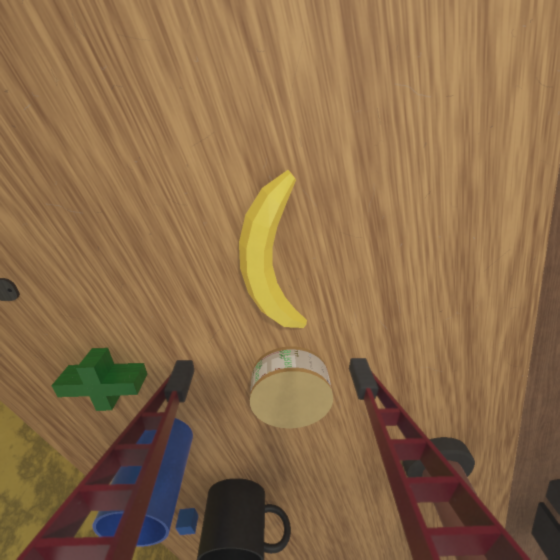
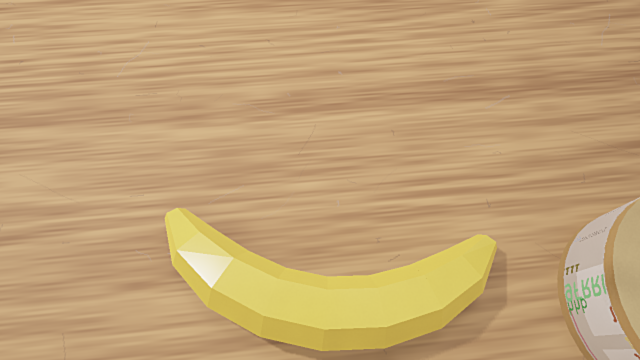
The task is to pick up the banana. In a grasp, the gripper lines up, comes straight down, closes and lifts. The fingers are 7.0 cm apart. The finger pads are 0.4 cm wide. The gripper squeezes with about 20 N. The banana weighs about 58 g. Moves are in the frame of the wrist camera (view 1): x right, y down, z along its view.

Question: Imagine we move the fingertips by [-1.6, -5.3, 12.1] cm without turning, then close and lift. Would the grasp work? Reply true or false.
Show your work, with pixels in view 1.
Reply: Open fingertips: [216, 263] and [297, 263]
Their height above the table: 0.7 cm
Way in: clear.
The fingers overlap it by 1.7 cm from their tips.
Width at the pads: 2.8 cm
Once gripped, the pads press on it about 5° from head-on.
Weight: about 58 g
Center of mass: [266, 265], 0.6 cm horizontally from the middle of where it's gripped
The pads can hold that.
Answer: true
